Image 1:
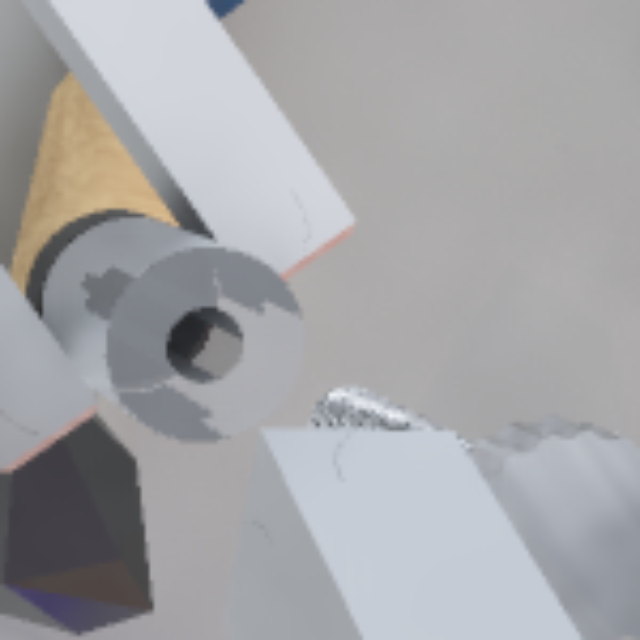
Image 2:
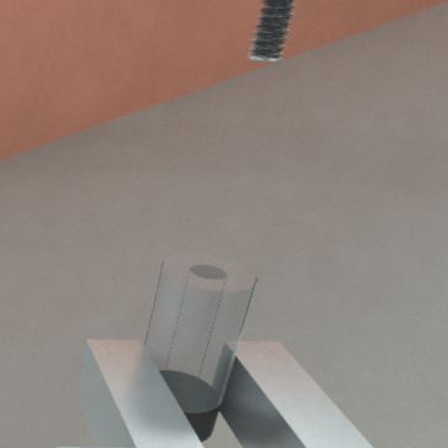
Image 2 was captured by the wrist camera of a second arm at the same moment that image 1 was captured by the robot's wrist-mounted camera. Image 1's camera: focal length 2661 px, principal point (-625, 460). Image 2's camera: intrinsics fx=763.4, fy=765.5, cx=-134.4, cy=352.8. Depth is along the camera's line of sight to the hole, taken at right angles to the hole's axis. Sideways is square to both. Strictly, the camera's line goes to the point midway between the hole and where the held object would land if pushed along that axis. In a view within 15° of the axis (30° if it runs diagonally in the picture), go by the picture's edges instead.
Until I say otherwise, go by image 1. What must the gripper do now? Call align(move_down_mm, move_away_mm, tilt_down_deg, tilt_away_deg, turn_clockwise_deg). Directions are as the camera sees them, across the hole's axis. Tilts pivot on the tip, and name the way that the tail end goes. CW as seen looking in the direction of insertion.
align(0.0, 0.0, 0, 0, 0)
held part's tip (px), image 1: (346, 422)
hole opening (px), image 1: (205, 345)
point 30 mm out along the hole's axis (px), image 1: (361, 429)
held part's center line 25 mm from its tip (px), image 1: (532, 521)
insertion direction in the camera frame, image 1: [0.04, -0.19, 0.98]
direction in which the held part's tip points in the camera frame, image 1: [0.04, -0.19, 0.98]
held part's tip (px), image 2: (264, 58)
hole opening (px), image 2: (208, 272)
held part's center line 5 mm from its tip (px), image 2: (275, 13)
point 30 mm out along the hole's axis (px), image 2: (269, 37)
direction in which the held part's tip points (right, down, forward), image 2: [-0.01, 0.86, 0.51]
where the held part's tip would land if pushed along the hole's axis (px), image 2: (208, 271)
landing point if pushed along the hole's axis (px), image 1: (204, 346)
